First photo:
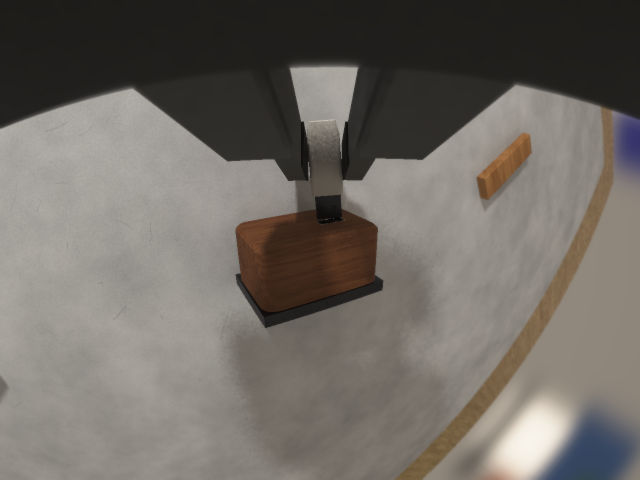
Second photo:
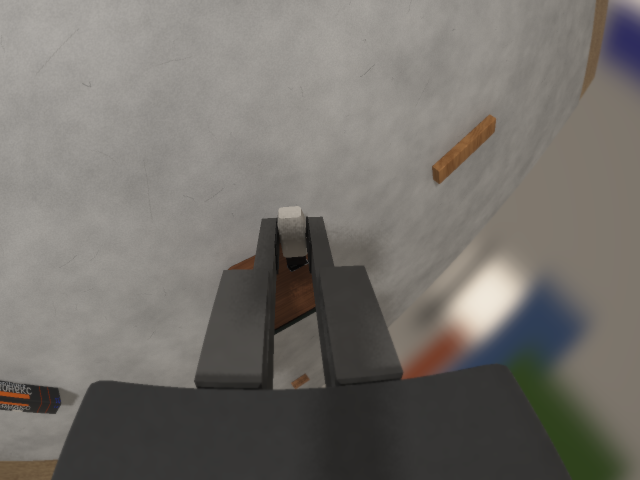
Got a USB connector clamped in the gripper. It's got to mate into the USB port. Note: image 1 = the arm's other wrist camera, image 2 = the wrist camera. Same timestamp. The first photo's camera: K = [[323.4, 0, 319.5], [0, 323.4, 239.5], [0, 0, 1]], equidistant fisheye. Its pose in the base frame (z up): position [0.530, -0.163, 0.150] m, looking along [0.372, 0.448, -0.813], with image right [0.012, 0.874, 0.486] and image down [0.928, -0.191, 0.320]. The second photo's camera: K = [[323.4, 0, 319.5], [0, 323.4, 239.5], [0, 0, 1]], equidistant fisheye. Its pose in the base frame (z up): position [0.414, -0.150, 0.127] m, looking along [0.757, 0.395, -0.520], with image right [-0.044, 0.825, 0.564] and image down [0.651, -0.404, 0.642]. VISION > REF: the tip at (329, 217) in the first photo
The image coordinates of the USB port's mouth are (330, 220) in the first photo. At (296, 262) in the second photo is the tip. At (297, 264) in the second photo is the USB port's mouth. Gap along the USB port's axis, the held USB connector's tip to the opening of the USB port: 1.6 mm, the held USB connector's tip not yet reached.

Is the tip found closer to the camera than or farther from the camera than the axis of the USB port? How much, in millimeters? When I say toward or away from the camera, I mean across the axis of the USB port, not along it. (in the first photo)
0.6 mm farther
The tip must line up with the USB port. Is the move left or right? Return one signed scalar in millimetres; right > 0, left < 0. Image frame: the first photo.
0.7
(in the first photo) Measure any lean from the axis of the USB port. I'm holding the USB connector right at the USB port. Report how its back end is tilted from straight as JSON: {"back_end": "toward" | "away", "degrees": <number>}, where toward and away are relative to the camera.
{"back_end": "toward", "degrees": 2}
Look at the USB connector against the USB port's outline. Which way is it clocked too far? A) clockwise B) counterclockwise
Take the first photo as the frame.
A
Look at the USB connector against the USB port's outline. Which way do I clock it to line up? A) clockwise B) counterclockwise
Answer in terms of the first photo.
B
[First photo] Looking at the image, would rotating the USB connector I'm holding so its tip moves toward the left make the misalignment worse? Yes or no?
No
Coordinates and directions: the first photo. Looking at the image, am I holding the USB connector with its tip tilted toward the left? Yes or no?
No
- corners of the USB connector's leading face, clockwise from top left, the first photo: (317, 216), (341, 214), (342, 217), (316, 219)
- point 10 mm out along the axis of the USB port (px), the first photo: (330, 200)
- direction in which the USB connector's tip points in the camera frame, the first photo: [0.08, 0.91, 0.40]
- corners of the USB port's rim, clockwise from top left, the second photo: (287, 265), (304, 257), (308, 262), (291, 271)
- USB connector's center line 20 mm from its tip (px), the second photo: (293, 242)
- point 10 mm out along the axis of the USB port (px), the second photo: (297, 254)
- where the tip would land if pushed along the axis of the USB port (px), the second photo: (296, 263)
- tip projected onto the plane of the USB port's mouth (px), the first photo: (329, 220)
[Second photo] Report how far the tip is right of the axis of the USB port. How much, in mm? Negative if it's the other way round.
-0.7
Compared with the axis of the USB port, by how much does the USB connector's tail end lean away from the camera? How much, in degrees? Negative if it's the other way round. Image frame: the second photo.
-2
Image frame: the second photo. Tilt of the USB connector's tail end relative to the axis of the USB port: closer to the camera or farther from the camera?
closer
